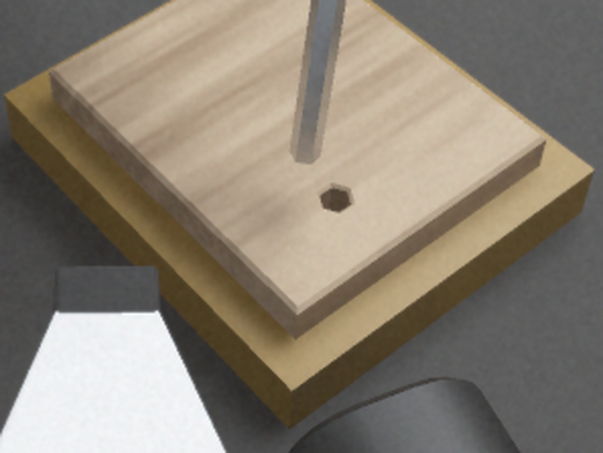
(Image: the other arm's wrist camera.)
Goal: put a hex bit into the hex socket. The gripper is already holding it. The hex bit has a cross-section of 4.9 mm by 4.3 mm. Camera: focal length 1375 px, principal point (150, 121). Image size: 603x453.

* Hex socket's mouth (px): (335, 198)
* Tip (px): (304, 155)
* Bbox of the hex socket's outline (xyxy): [319, 185, 350, 210]
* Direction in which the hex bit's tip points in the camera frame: [-0.03, 0.71, 0.71]
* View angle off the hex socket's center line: 38.8°
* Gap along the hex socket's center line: 9.3 mm
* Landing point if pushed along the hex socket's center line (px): (302, 192)

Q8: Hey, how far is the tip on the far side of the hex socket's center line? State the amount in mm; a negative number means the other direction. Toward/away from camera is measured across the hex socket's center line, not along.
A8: 0.6

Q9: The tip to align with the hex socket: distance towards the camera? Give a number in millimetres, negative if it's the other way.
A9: 0.6

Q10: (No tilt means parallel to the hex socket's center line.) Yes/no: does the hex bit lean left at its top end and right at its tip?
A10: no

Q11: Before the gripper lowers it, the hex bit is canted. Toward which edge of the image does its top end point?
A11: Right

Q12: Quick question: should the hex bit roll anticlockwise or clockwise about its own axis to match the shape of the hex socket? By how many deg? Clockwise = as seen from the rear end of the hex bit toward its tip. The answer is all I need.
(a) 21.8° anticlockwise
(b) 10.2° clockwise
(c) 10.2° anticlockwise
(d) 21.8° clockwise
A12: b

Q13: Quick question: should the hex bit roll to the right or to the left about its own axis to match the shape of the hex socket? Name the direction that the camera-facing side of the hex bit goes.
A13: Left

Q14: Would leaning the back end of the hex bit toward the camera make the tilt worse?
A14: No

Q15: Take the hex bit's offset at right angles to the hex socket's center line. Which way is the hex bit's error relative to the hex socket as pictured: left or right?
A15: Left

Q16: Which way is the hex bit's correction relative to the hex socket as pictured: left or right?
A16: Right
